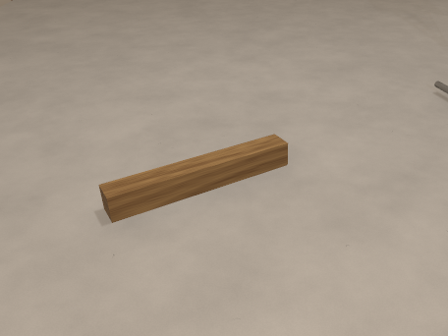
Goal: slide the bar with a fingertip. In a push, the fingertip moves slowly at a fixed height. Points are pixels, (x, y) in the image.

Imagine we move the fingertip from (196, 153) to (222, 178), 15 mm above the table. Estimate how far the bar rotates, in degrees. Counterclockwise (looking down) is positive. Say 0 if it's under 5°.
-28
